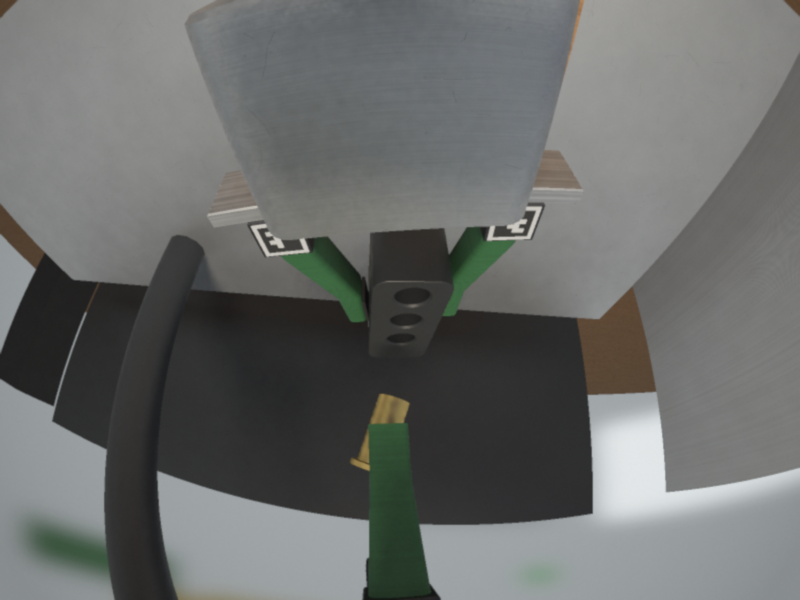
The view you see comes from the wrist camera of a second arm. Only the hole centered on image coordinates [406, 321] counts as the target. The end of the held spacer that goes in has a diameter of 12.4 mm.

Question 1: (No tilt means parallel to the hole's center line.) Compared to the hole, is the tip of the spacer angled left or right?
Right.
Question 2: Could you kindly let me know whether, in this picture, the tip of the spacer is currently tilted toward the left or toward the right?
The tip is tilted toward the right.
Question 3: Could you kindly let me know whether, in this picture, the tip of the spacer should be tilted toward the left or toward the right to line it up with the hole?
The tip should be tilted toward the left.
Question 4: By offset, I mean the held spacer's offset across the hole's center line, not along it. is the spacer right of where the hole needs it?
no
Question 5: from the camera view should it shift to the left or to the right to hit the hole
to the right
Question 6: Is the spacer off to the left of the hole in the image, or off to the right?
It's off to the left.
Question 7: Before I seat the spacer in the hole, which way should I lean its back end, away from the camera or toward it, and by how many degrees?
Toward the camera, by 3 degrees.
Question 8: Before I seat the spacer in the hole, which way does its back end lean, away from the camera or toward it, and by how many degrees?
Away from the camera, by 3 degrees.
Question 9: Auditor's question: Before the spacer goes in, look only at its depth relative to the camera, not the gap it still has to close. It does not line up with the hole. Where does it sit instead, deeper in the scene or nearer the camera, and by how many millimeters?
Deeper in the scene, 6.7 mm
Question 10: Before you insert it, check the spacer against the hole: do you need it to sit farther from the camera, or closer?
Closer
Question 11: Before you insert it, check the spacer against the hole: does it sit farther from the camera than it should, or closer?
Farther
